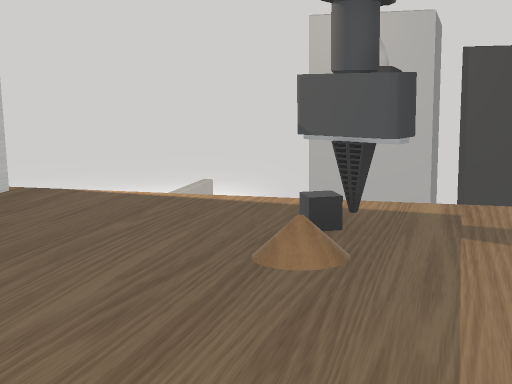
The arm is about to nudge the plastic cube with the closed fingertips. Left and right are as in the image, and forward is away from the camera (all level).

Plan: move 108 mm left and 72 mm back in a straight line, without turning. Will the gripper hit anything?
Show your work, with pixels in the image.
Path of the gripper's tip: [353, 212] to [249, 229]
Height above the table: 12 mm to 12 mm
After 13 mm, a finger hits the plastic cube at [334, 191].
Answer: Yes
